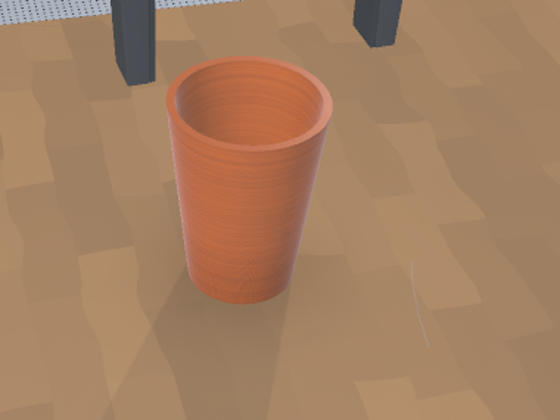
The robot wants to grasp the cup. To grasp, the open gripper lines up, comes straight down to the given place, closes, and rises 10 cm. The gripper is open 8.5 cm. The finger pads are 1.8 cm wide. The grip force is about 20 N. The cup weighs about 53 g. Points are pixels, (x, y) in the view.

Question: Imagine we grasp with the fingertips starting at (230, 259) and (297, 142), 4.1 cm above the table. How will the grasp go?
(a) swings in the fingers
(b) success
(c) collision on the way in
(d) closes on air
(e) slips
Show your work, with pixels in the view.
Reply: Way in: clear.
The fingers overlap it by 4.8 cm from their tips.
Width at the pads: 6.2 cm
Once gripped, the pads press on it head-on.
Weight: about 53 g
Center of mass: (244, 191), 0.9 cm horizontally from the middle of where it's gripped
The pads can hold that.
Answer: b
